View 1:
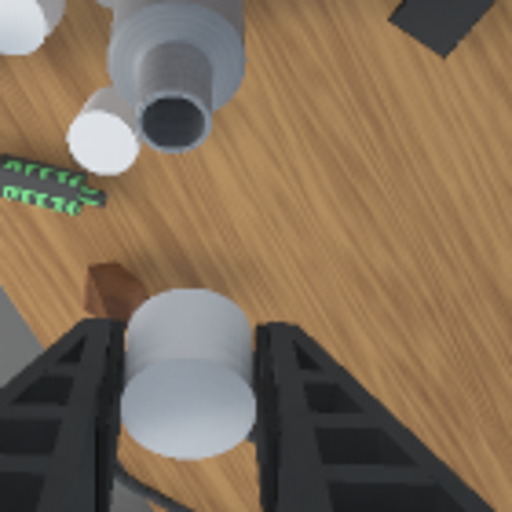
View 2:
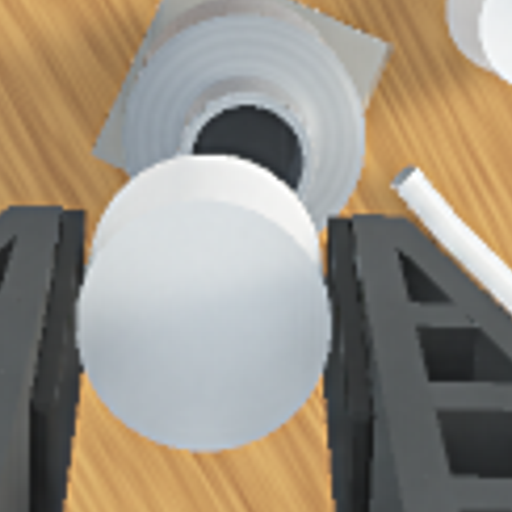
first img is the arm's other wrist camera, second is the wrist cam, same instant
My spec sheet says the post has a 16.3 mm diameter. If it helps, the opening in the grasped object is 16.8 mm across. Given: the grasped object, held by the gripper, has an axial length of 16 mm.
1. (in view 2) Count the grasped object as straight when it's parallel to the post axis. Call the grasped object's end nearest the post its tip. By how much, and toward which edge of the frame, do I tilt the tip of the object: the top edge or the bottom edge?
5° toward the bottom edge

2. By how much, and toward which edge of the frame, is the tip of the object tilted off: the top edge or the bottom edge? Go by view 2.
5° toward the top edge

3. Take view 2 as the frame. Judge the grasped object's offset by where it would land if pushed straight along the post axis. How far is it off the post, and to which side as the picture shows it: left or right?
4.6 mm to the left
